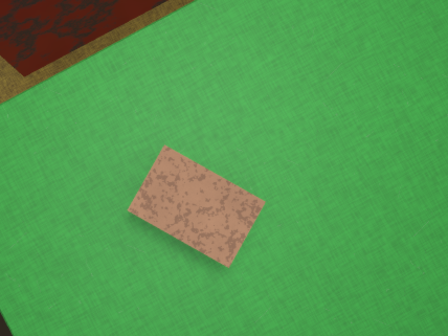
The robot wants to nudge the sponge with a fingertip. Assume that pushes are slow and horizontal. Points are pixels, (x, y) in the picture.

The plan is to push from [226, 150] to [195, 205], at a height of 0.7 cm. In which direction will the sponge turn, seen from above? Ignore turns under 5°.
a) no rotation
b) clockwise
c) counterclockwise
a
